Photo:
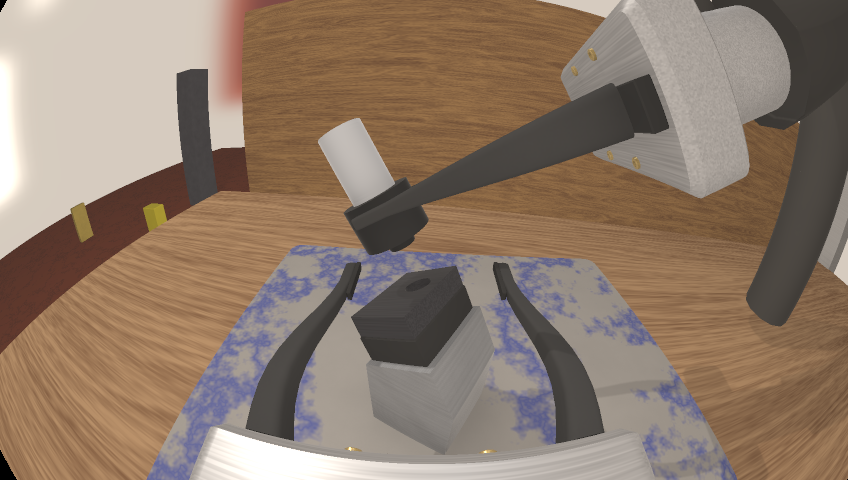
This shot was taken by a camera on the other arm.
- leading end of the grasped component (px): [403, 244]
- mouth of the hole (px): [418, 284]
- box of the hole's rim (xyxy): [405, 278, 431, 291]
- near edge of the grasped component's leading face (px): [404, 248]
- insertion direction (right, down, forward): [0.35, 0.92, 0.18]
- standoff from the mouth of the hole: 22.4 mm
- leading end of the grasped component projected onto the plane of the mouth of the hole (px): [418, 283]
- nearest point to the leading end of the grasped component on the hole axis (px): [402, 245]
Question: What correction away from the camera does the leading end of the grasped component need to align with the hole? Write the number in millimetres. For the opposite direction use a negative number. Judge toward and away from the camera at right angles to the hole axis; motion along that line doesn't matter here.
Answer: -1.6
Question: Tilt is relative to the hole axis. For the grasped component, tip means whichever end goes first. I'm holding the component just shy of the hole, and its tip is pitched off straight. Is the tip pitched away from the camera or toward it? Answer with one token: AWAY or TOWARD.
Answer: AWAY
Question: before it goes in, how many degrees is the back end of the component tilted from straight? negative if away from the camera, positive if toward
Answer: +5°
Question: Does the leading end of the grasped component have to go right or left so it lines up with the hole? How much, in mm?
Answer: 0.7 mm left
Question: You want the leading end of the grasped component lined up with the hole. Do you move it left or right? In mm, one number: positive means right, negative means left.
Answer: -0.7
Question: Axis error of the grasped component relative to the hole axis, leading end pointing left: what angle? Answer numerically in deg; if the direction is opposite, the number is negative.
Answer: -8
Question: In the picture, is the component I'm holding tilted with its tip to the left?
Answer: No
